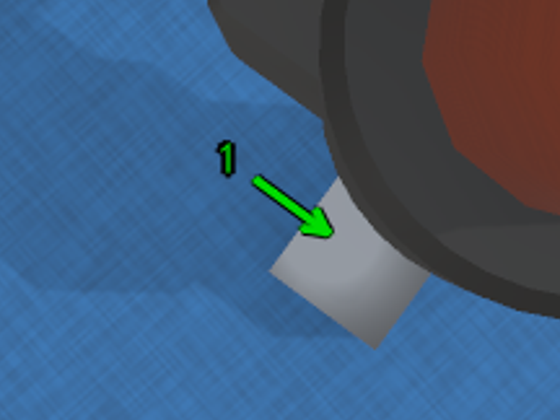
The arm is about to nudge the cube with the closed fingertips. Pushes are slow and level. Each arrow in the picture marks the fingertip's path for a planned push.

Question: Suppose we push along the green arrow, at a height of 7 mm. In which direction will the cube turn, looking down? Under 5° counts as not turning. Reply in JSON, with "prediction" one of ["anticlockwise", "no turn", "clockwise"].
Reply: {"prediction": "no turn"}
